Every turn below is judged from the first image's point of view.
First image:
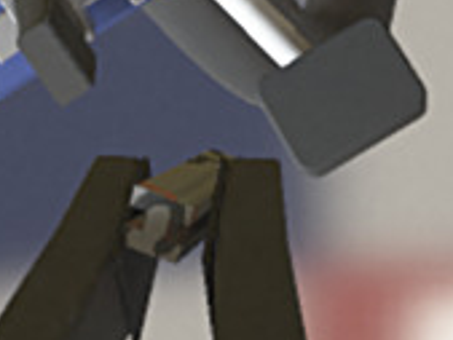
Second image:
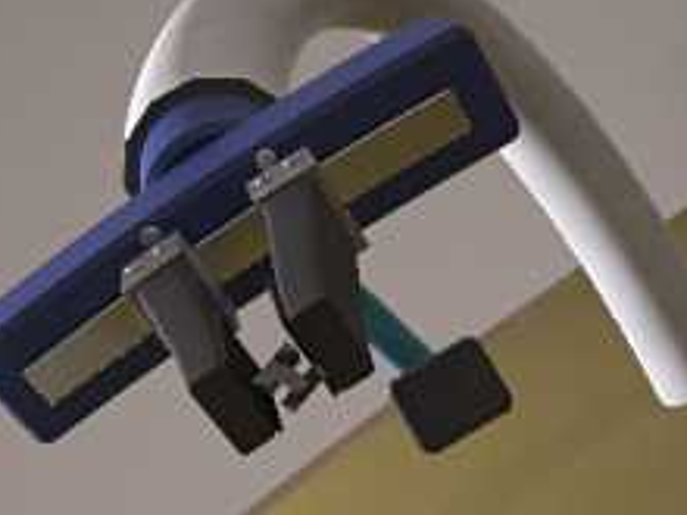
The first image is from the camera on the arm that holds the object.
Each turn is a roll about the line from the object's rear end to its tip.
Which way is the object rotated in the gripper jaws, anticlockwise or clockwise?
clockwise
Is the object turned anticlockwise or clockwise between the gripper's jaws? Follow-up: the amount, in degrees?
clockwise, 17.7°
